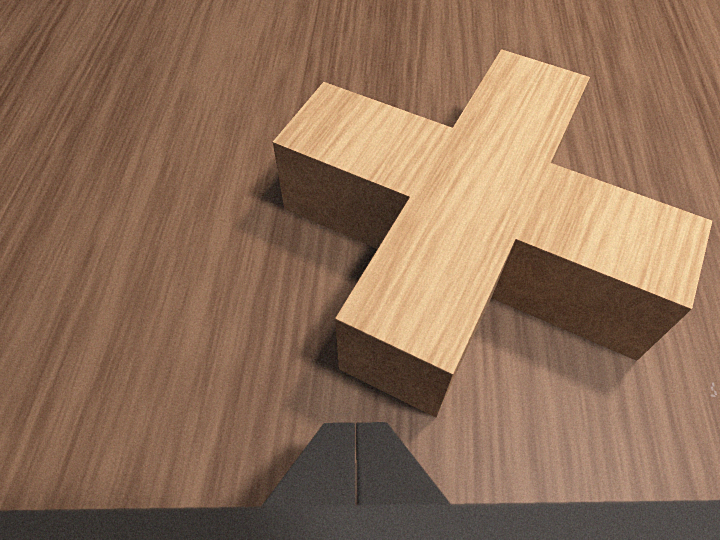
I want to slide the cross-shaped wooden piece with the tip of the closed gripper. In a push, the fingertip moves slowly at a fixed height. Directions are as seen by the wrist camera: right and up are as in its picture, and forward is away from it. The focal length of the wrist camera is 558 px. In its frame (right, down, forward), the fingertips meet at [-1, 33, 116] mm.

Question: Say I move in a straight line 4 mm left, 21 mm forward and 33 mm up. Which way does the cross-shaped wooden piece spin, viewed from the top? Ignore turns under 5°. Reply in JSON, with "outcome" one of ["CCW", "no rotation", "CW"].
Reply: {"outcome": "CW"}

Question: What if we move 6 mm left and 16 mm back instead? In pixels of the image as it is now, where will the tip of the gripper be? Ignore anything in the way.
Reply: [322, 455]

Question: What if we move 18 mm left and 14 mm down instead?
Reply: [270, 494]
